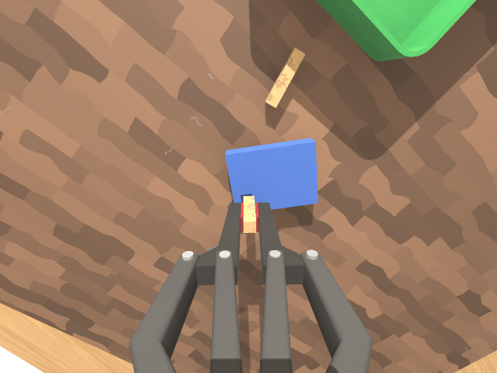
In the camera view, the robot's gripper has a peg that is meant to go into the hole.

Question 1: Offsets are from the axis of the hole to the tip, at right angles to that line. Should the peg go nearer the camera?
No
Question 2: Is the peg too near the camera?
Yes
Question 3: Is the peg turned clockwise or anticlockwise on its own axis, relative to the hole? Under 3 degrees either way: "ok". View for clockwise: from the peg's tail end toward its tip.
clockwise
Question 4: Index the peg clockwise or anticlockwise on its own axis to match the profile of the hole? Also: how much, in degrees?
8 degrees anticlockwise
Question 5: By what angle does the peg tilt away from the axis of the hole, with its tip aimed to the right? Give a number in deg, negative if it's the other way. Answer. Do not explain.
0
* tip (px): (248, 201)
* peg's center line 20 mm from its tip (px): (249, 214)
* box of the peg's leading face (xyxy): [243, 196, 254, 205]
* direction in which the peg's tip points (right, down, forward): [-0.01, -0.38, 0.93]
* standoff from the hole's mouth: 6 mm
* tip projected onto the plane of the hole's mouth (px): (248, 197)
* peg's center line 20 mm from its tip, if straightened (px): (249, 215)
